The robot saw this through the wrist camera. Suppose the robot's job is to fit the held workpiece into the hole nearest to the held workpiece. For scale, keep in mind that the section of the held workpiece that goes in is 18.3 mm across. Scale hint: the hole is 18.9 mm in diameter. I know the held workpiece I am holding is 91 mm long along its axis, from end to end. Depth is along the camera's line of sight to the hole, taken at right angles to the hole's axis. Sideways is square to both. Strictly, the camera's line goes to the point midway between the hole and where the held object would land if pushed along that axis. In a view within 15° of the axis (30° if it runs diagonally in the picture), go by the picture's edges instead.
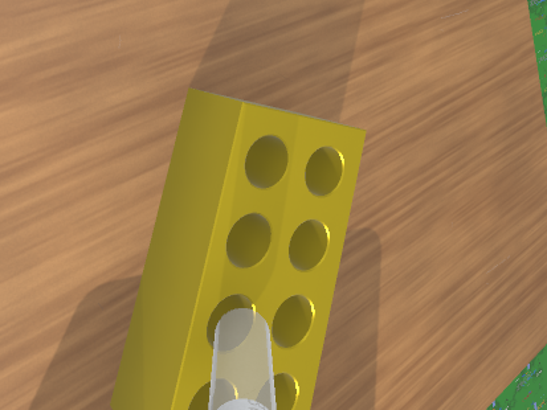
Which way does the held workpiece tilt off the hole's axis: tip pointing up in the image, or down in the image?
up
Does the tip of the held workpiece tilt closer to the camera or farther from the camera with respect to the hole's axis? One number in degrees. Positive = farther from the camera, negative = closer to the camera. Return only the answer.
+24
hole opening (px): (231,323)
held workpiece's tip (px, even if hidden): (242,333)
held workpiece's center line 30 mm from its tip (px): (242,394)
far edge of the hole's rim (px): (247,337)
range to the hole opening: 22.1 cm
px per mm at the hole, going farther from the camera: 2.3
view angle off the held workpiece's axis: 30°
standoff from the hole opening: 6.9 mm
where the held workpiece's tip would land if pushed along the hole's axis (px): (231,323)
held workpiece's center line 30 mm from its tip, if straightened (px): (297,384)
